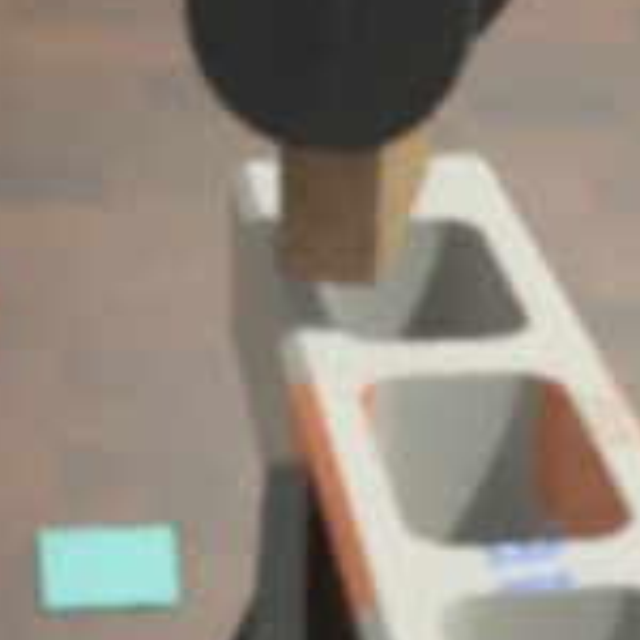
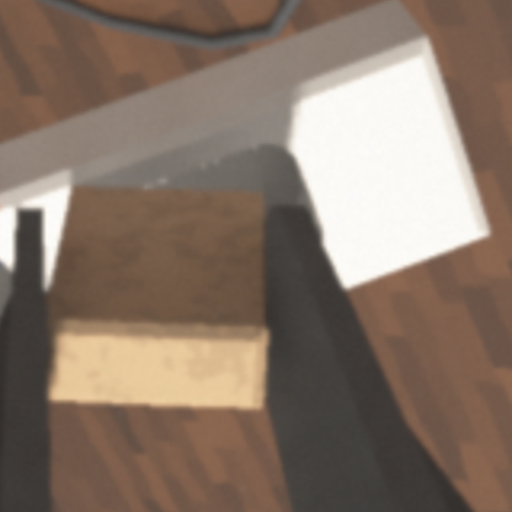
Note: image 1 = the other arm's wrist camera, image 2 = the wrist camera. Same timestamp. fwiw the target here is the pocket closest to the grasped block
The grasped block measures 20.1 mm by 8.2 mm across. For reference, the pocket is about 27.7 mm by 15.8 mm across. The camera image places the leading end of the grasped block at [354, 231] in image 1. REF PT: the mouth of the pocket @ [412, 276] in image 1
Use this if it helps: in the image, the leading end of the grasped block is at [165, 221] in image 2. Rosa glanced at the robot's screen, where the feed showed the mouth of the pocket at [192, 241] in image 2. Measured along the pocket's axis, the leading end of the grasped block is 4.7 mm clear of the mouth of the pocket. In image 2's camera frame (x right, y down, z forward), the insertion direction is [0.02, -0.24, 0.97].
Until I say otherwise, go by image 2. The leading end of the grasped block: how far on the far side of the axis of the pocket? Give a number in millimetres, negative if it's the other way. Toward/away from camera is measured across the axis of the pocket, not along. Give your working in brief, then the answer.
Image 2: tip at [165, 221], pocket at [192, 241]
Image 1: tip at [354, 231], pocket at [412, 276]
Let g be the gap along the axis, d the offset away from image 2's camera, and s the offset to the right in image 2
s ≈ -2.4 mm
In image 2 it looks -2.7 mm out along the axis: 0.39 g + 0.92 d + 0.01 s = -2.7
In image 1 it looks 3.5 mm out along the axis: 0.93 g + 0.01 d + 0.37 s = 3.5
Solving: g = 4.8 mm, d = -4.9 mm
=> -4.9

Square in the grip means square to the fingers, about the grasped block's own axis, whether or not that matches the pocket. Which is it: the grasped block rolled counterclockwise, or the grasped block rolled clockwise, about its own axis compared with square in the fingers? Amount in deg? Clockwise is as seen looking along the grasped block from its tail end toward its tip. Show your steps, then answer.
Across its tip, its midline runs from [74, 217] to [256, 223]
Square in the fingers, that would run from [74, 217] to [256, 224]
So it's rolled about 0°
=> 0°

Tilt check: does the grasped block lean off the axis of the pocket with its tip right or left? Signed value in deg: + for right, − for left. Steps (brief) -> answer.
Tip at [165, 221]
30 mm back along its center line: [152, 357]
If it were straight, that would be at [189, 343]
The difference has a component of 39.0 px left
At about 11.16 px/mm, that's 39.0 / 11.16 = 3.5 mm
Its tail end leans asin(3.5 / 30) = 7° that way, so its tip points right
=> 7

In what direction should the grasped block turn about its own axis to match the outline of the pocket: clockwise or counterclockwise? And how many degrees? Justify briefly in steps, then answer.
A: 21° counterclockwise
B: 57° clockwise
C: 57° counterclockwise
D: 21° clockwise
Across its tip, its midline runs from [74, 217] to [256, 223]
Matched to the pocket, that would run from [80, 247] to [251, 193]
So it's rolled about 21° clockwise
=> A

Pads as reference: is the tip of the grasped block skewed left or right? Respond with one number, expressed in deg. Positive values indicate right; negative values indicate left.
6
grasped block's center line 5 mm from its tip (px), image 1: [356, 176]
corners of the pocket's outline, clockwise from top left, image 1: [297, 221], [474, 215], [541, 338], [340, 346]
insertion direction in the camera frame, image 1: [-0.01, 0.94, 0.35]
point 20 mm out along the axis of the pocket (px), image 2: [210, 317]
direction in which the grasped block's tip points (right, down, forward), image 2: [0.13, -0.29, 0.95]
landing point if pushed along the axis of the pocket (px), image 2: [162, 204]
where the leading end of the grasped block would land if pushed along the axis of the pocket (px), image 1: [353, 285]

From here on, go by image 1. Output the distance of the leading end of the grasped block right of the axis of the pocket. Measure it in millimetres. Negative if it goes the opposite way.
-4.8

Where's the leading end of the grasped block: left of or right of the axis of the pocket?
left
